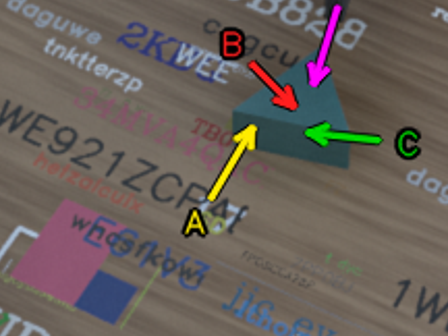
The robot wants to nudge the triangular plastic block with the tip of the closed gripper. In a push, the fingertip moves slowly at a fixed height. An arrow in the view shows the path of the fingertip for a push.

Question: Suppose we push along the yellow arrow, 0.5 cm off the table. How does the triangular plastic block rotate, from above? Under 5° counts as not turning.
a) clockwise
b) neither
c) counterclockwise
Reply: a
